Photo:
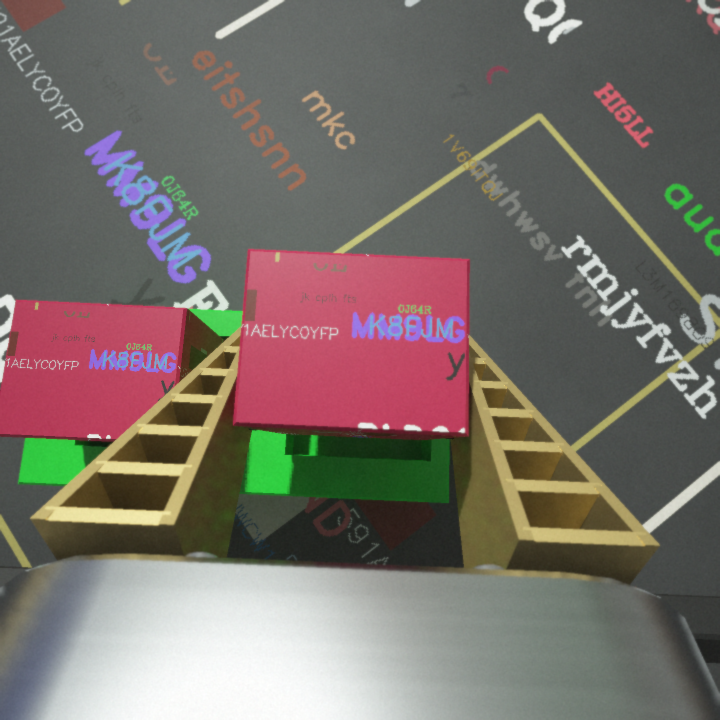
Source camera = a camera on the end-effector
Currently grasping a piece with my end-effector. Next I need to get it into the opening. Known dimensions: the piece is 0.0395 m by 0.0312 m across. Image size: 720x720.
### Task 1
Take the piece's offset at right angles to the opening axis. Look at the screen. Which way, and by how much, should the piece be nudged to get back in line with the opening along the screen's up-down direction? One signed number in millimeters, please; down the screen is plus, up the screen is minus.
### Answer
+4.2 mm
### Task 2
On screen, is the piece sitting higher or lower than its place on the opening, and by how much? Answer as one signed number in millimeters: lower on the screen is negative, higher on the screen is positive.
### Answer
+4.2 mm
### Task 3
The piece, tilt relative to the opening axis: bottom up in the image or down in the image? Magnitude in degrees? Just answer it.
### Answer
0°
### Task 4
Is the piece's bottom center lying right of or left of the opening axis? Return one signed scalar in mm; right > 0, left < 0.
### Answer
-1.8
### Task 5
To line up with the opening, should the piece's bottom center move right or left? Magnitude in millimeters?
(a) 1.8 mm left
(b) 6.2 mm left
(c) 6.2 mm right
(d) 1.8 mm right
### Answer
d
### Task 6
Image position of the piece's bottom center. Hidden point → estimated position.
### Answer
(354, 381)
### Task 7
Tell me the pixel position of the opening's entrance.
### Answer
(360, 399)
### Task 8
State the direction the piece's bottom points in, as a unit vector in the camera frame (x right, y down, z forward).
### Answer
[-0.01, 0.17, 0.99]
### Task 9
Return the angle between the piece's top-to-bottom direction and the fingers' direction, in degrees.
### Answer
49
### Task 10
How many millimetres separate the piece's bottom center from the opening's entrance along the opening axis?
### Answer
Can't tell exactly from nearly end-on: about 0 to 11 mm. A side view would settle it.
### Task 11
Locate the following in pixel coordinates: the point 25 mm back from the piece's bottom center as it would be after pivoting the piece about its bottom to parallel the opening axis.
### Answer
(355, 367)
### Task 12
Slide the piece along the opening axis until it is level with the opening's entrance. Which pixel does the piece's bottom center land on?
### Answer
(354, 385)
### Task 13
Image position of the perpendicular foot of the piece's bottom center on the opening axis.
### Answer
(361, 396)
